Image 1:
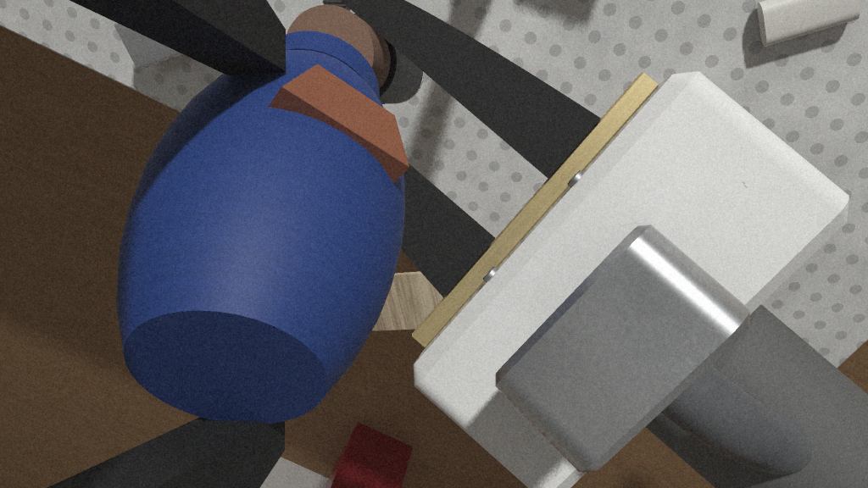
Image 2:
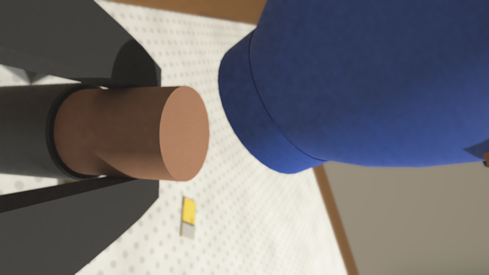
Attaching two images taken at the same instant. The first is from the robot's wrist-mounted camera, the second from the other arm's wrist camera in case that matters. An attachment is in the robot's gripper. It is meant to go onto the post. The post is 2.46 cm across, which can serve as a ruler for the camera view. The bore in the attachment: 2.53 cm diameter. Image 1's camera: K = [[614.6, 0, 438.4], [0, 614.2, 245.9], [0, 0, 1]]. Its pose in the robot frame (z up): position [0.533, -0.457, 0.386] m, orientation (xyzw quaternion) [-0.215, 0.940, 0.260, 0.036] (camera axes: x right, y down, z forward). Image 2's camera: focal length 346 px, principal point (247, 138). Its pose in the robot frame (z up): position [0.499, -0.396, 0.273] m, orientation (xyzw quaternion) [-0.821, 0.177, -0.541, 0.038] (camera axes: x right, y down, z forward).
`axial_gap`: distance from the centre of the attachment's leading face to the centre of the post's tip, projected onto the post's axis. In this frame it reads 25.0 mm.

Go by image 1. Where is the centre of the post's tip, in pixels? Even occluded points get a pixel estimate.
(328, 53)
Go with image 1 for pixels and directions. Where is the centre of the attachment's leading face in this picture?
(317, 90)
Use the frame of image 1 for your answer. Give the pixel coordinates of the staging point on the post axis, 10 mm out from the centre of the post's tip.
(319, 50)
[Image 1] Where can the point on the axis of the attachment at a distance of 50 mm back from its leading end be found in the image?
(271, 237)
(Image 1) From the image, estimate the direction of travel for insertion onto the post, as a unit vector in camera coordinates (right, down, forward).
[0.06, -0.23, 0.97]
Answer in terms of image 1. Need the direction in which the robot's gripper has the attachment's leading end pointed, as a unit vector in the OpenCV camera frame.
[0.02, -0.70, 0.71]
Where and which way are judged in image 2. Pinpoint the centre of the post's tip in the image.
(187, 133)
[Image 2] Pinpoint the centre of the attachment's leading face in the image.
(271, 107)
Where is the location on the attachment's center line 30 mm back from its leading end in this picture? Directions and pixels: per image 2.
(413, 26)
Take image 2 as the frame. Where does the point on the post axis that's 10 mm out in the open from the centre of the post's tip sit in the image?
(222, 134)
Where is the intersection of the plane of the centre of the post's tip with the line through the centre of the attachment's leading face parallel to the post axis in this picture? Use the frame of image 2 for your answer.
(169, 108)
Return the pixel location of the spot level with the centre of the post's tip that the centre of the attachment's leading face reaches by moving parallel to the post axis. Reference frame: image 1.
(340, 91)
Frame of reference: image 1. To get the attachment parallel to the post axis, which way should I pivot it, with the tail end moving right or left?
Left
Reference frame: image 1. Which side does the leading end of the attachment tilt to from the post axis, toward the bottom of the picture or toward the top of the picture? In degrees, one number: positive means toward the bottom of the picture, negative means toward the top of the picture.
-31
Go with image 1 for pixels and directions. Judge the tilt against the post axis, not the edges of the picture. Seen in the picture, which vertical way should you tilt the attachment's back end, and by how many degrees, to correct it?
Up, 31°
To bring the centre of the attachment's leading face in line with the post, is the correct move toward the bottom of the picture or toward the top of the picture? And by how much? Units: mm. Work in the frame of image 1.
Up, 10.0 mm
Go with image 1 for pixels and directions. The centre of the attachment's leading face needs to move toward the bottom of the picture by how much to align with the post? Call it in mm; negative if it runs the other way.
-10.0
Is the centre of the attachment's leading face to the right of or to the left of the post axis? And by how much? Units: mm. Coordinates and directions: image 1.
Right, 2.9 mm
